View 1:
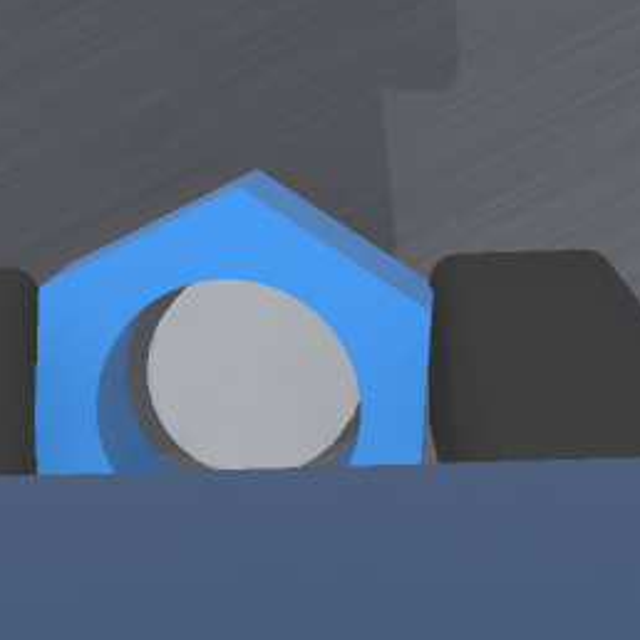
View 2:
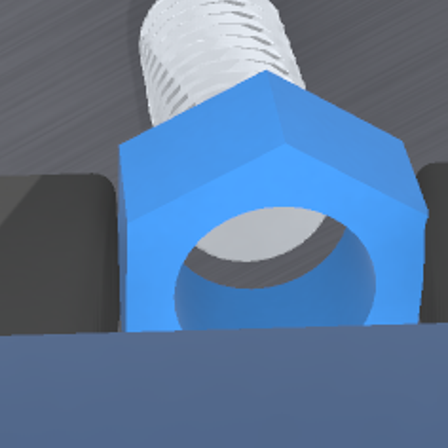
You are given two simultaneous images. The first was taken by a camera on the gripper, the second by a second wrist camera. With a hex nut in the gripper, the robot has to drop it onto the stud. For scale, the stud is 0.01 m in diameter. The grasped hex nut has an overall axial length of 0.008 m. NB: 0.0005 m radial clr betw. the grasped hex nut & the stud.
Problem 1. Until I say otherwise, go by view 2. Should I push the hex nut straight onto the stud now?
Yes. It's lined up and straight, so push it straight on.
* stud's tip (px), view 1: (251, 374)
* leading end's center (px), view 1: (247, 375)
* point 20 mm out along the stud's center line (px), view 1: (183, 462)
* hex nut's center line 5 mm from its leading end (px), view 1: (236, 395)
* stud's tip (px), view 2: (253, 195)
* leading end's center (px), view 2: (256, 210)
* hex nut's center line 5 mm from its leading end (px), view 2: (267, 257)
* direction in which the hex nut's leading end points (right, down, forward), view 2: [-0.10, -0.55, 0.83]
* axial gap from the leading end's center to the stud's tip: 0.0013 m
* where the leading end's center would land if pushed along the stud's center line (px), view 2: (253, 198)
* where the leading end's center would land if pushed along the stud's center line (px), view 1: (251, 370)
